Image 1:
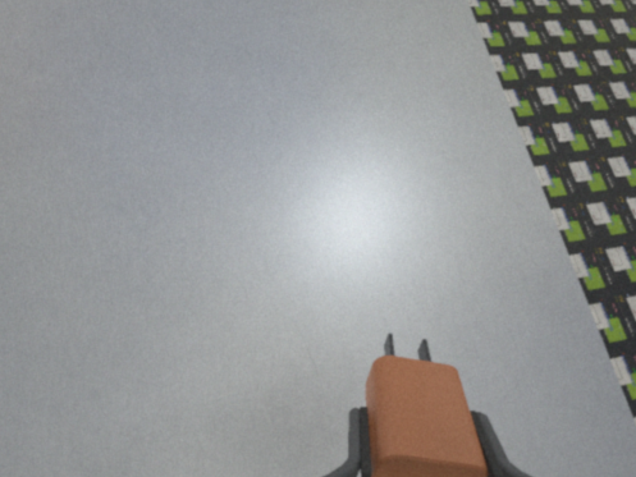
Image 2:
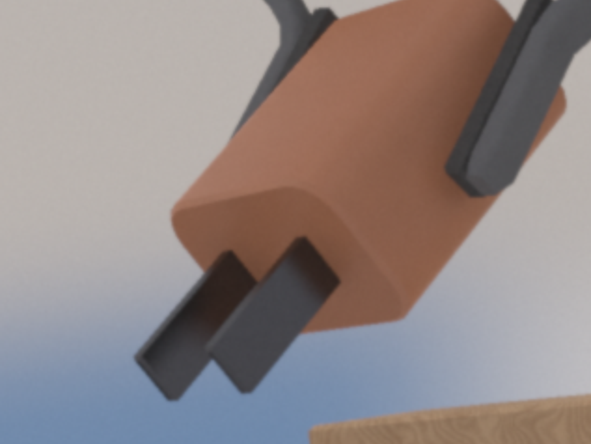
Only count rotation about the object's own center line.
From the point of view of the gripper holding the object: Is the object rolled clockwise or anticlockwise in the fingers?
clockwise

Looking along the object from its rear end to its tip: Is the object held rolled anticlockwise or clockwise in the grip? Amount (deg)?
clockwise, 10.4°

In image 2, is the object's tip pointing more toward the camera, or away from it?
toward

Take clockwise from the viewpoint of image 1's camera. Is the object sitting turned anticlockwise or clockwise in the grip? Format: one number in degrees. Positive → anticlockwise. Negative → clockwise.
-10.4
